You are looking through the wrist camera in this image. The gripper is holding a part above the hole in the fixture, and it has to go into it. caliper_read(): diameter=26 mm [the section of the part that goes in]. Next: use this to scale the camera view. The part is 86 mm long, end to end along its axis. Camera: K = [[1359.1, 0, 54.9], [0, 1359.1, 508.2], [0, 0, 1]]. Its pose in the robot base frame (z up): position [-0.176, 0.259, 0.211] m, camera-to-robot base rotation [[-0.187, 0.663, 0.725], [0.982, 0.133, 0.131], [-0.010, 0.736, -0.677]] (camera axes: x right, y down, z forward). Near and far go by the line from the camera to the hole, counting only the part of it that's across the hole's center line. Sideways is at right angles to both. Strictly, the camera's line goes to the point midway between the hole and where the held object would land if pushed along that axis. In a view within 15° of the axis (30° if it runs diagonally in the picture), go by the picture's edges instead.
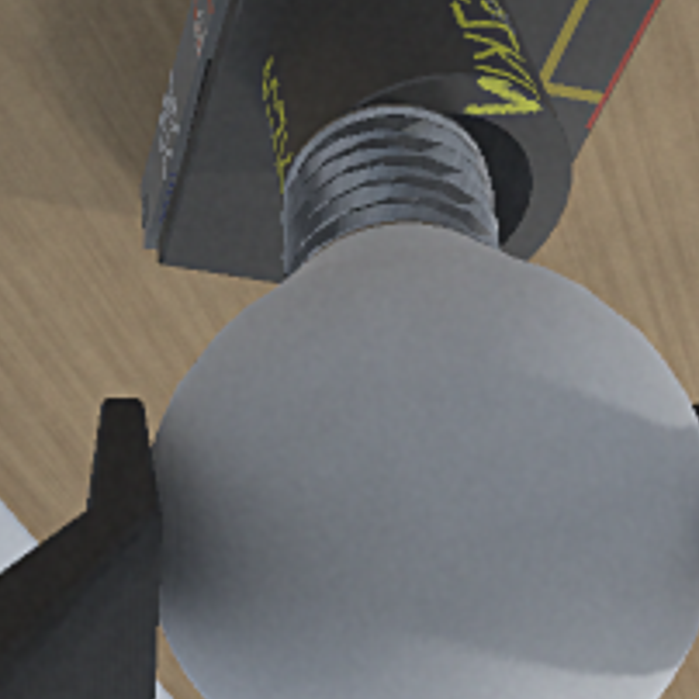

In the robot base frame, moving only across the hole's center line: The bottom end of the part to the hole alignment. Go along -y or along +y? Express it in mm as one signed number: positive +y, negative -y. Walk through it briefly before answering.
Move right ≈ 4.7 mm, along [-0.56, 0.83, 0.00]
Move to the far side ≈ 5.5 mm, along [0.83, 0.56, 0.00]
y: 4.7 × 0.83 + 5.5 × 0.56 = 7.0 mm
=> +7.0
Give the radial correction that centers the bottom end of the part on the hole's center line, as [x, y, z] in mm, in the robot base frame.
[1.9, 7.0, 0.0]
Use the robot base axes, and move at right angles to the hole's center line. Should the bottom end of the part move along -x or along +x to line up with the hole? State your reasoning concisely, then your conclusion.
Move right ≈ 4.7 mm, along [-0.56, 0.83, 0.00]
Move to the far side ≈ 5.5 mm, along [0.83, 0.56, 0.00]
x: 4.7 × -0.56 + 5.5 × 0.83 = 1.9 mm
=> +x
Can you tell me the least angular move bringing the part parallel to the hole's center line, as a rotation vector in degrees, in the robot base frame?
[-5, -1, 0]
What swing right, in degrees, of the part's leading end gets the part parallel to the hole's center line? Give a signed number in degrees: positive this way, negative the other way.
-5
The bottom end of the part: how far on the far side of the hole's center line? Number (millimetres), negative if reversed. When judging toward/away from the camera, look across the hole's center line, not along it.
-5.5
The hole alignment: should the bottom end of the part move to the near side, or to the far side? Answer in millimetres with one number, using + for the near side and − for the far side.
-5.5
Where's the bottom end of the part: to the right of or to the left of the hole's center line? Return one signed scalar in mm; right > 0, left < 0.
-4.7
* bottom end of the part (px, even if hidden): (383, 187)
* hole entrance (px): (427, 202)
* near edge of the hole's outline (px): (405, 120)
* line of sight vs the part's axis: 35°
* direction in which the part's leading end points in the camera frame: [0.11, -0.73, 0.67]
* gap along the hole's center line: 1.3 mm
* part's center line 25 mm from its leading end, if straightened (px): (416, 311)
